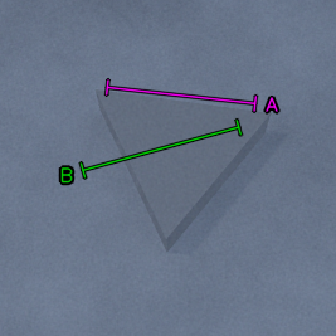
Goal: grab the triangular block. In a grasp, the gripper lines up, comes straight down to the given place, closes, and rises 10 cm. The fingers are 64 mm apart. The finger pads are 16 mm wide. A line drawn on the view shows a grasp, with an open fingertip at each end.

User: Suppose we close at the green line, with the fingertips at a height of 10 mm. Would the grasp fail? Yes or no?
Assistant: Yes
